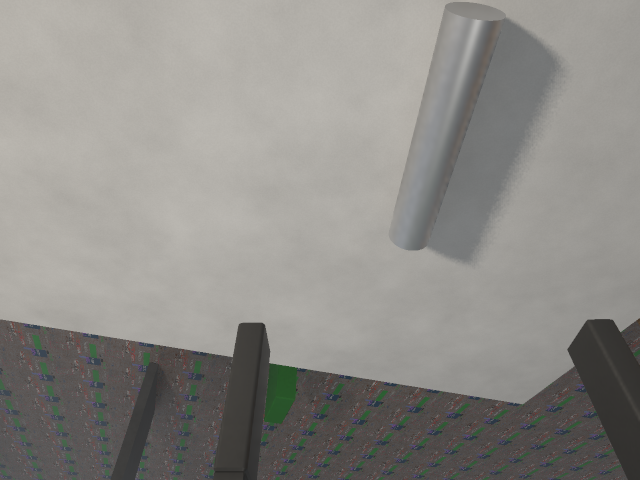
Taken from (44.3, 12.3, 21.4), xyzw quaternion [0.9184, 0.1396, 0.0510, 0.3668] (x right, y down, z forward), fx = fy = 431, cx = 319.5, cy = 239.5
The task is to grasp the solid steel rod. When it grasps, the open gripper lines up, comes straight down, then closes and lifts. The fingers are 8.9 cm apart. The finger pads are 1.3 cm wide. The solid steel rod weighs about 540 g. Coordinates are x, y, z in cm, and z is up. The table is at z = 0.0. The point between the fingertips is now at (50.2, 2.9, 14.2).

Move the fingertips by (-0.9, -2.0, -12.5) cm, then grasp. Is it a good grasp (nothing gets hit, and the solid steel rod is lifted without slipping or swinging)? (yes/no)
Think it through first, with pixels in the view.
Open fingertips: (265, 153) and (434, 150)
Their height above the table: 1.7 cm
Way in: a finger hits the solid steel rod at (443, 147).
Answer: no

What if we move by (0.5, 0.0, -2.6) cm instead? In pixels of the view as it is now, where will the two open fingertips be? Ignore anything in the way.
(288, 275) and (554, 272)

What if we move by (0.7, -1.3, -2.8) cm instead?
(286, 294) and (534, 291)
